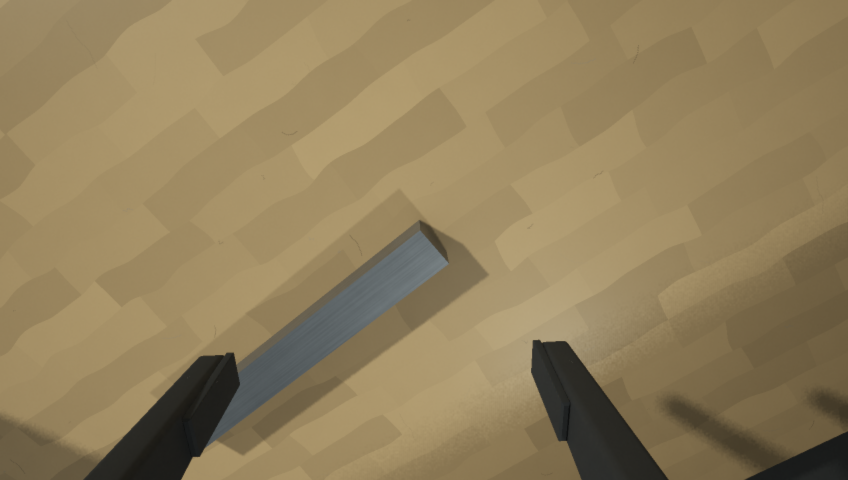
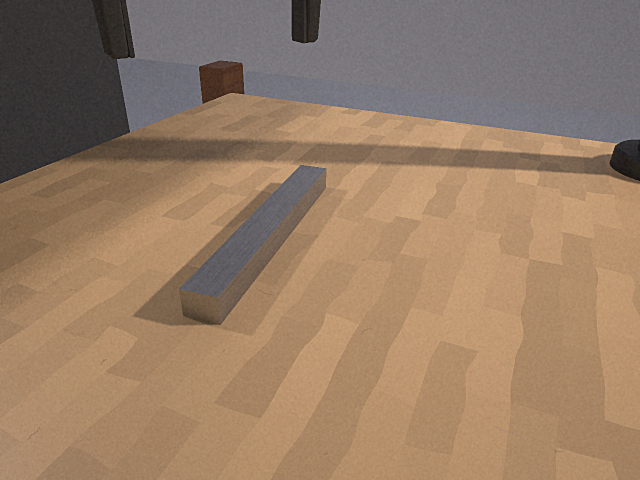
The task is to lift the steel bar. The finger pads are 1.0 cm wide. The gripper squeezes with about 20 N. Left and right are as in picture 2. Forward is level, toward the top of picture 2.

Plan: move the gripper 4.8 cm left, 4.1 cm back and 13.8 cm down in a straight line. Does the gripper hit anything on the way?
No
